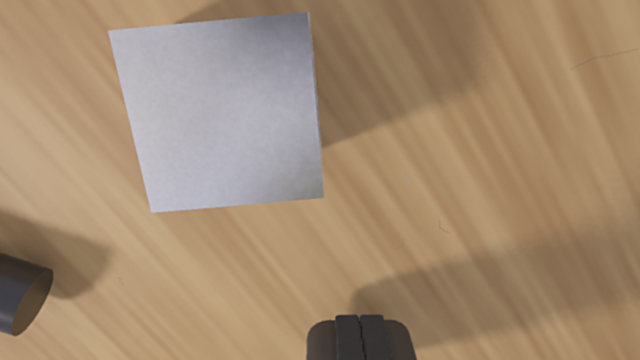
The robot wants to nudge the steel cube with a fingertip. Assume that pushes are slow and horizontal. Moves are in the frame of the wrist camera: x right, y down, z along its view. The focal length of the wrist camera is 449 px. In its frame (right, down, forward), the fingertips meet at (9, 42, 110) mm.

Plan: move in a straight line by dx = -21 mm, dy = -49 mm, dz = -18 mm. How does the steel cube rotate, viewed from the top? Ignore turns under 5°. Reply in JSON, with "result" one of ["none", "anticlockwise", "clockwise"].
{"result": "none"}
